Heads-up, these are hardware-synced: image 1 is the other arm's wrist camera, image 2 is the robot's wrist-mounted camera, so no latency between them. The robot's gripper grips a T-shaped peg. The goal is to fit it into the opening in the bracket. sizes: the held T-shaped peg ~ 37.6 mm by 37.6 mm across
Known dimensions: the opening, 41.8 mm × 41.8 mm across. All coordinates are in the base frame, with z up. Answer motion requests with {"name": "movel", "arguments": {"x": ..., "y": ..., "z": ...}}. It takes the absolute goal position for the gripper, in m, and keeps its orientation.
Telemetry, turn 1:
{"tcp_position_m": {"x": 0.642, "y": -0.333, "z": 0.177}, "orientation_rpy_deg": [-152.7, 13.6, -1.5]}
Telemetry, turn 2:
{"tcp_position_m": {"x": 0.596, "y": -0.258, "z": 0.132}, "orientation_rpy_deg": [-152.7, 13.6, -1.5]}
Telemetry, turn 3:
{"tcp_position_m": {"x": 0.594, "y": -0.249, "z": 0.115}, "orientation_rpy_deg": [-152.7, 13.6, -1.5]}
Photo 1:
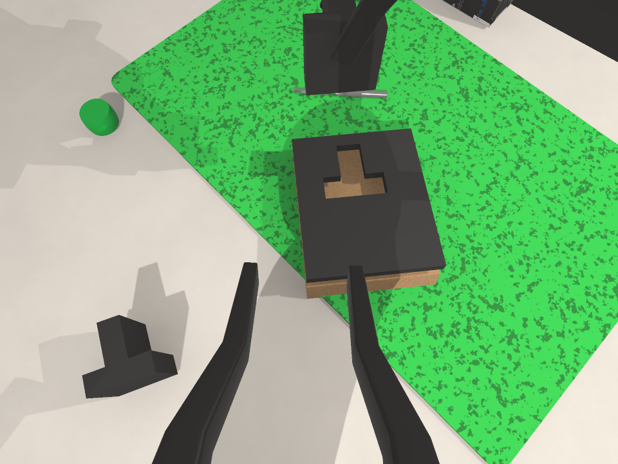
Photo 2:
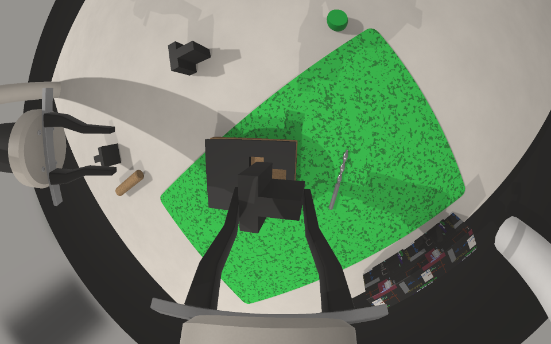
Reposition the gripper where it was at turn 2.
{"name": "movel", "arguments": {"x": 0.596, "y": -0.258, "z": 0.132}}
